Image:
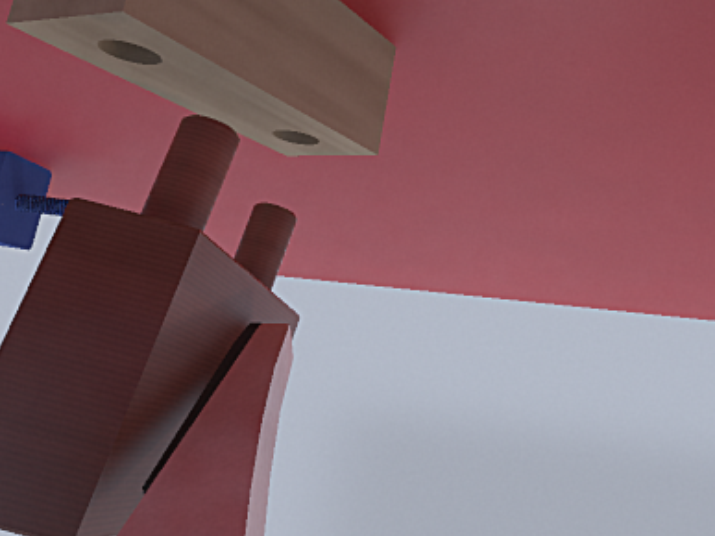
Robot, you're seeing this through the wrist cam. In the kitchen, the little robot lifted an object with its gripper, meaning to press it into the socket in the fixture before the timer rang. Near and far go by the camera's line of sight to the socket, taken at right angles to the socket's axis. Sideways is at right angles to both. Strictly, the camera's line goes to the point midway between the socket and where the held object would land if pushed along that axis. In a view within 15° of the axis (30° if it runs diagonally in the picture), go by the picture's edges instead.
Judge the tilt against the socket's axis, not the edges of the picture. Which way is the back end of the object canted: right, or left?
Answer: It's canted left.
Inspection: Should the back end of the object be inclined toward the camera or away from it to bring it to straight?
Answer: The back end should be inclined 3° away from the camera.
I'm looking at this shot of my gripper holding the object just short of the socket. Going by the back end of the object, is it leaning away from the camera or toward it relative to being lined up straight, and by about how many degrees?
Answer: Toward the camera, 3°
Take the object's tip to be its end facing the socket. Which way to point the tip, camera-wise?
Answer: Toward the camera.
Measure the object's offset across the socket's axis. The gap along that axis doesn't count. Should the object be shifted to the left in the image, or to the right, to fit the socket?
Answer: It should be shifted to the left.
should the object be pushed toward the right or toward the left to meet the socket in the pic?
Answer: toward the left
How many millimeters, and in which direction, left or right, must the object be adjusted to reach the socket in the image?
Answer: 5.3 mm, left
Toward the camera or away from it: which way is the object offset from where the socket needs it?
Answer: Toward
